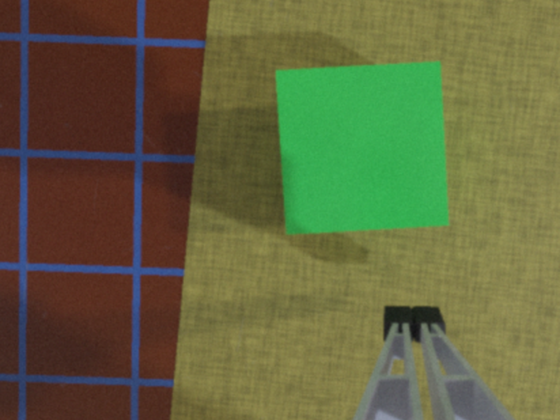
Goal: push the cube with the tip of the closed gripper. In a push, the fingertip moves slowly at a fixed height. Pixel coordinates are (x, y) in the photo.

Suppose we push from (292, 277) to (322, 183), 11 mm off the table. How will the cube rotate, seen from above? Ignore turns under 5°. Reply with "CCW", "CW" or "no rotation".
CW
